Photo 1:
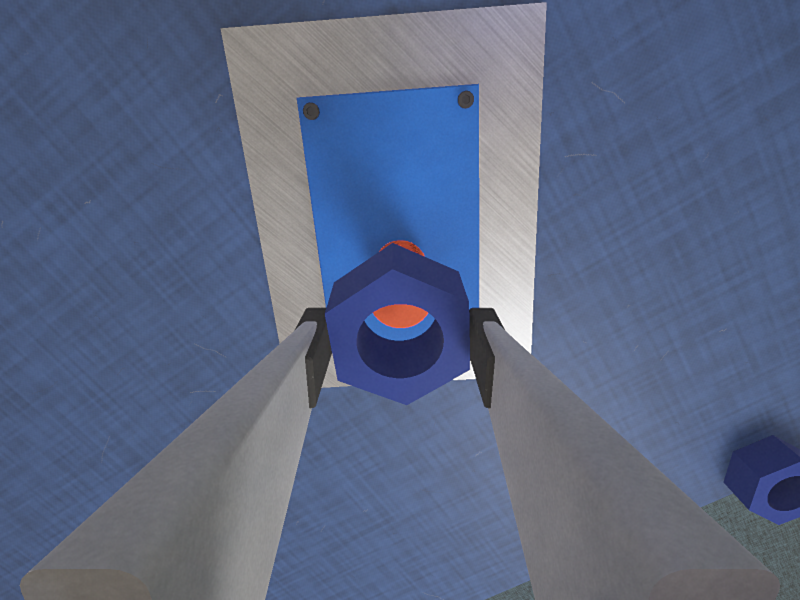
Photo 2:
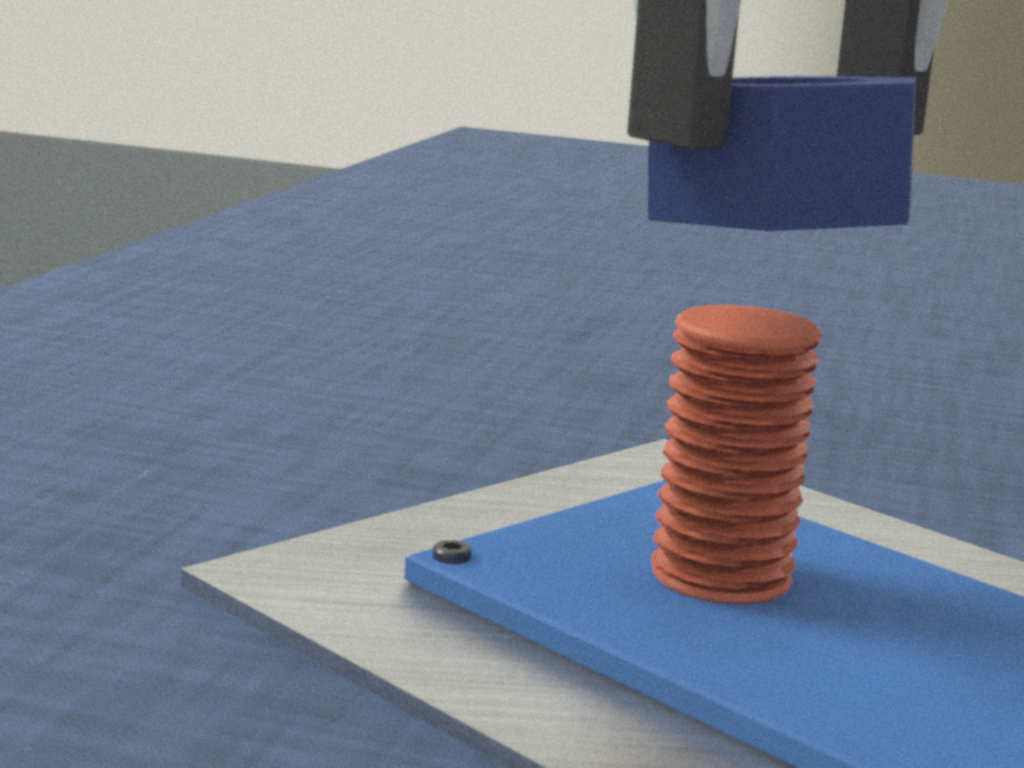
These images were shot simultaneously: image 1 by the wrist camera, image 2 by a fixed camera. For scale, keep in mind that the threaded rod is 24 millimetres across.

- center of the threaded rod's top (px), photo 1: [400, 299]
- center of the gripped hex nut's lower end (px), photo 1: [399, 308]
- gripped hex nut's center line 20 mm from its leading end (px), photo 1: [400, 342]
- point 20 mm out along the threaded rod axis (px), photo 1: [400, 322]
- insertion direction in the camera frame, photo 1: [0.00, -0.36, 0.93]
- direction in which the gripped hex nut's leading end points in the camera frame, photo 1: [-0.01, -0.45, 0.89]
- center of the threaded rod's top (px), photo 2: [748, 321]
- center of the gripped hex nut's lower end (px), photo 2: [782, 214]
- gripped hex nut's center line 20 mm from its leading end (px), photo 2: [785, 83]
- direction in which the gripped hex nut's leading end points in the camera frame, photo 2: [0.01, 0.98, 0.21]
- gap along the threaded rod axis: 18.0 mm
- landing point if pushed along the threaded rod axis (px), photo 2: [769, 326]
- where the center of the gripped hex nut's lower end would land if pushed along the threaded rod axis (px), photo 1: [399, 289]
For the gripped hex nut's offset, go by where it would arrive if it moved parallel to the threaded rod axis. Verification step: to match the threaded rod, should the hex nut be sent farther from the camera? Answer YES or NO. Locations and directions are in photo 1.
YES
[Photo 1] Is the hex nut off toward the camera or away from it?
toward
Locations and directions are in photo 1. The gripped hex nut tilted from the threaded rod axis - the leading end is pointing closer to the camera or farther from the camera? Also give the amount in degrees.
closer, 6 deg
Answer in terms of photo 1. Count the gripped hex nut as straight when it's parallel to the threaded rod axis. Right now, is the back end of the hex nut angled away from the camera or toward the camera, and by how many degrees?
Away from the camera, 6 degrees
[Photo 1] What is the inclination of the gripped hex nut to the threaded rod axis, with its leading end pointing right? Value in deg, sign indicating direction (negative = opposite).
-1
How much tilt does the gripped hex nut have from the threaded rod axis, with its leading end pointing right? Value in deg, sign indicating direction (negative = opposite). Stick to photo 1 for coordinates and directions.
-1
